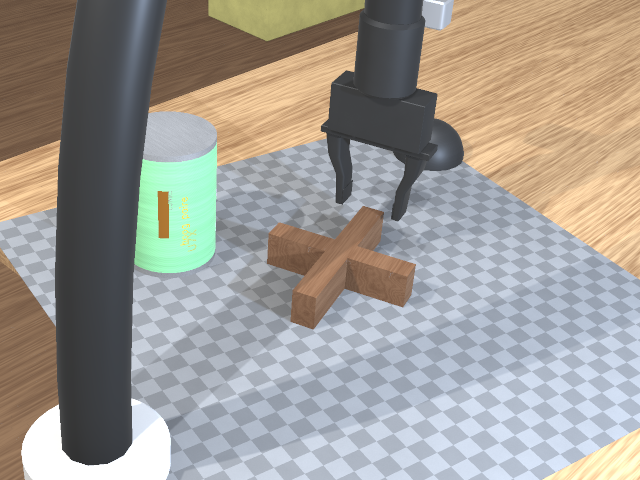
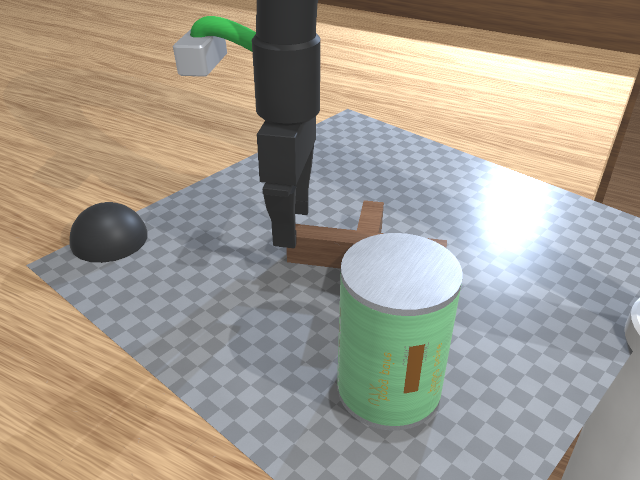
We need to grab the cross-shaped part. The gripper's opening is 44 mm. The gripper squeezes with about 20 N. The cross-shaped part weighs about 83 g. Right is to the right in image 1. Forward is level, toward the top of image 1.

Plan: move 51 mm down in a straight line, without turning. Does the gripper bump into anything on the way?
Yes.
